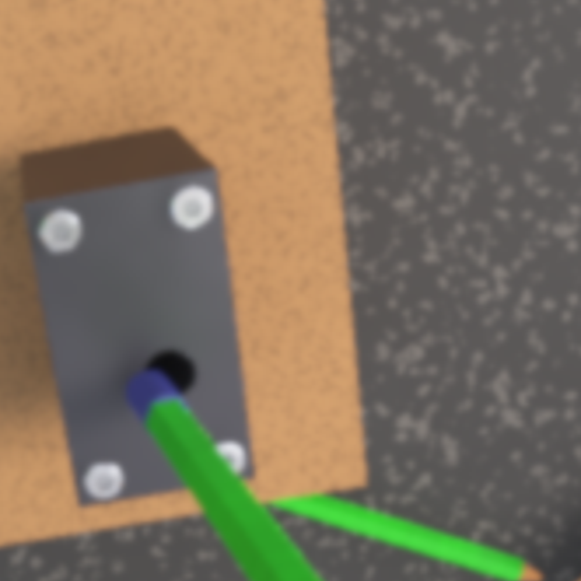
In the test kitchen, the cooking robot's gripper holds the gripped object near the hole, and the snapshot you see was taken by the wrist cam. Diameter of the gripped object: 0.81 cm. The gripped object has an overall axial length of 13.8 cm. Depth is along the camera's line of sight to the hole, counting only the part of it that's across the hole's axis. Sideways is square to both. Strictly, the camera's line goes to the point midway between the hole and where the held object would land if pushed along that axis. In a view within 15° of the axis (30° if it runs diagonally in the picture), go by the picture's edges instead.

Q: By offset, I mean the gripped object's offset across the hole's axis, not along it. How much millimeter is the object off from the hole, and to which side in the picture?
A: 5.0 mm to the left

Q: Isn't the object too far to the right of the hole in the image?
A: No

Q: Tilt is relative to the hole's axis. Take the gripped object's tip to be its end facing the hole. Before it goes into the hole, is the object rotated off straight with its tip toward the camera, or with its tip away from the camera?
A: It's rotated with its tip toward the camera.

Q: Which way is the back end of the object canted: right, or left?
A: It's canted right.

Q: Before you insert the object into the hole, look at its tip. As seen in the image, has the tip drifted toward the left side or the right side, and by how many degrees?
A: The left side, 8 degrees
